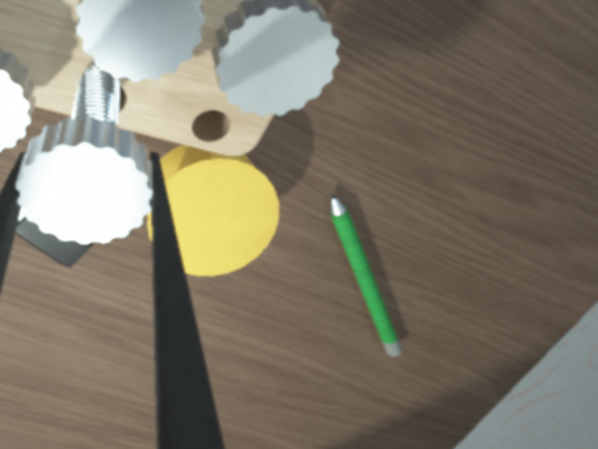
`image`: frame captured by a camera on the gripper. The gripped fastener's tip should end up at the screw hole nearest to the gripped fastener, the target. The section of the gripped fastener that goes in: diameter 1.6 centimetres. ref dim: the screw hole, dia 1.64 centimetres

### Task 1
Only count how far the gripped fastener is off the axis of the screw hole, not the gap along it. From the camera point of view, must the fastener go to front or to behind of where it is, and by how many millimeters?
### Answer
To behind, 8 mm
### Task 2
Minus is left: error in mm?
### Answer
-4 mm
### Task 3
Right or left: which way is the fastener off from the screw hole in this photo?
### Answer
It's off to the left.
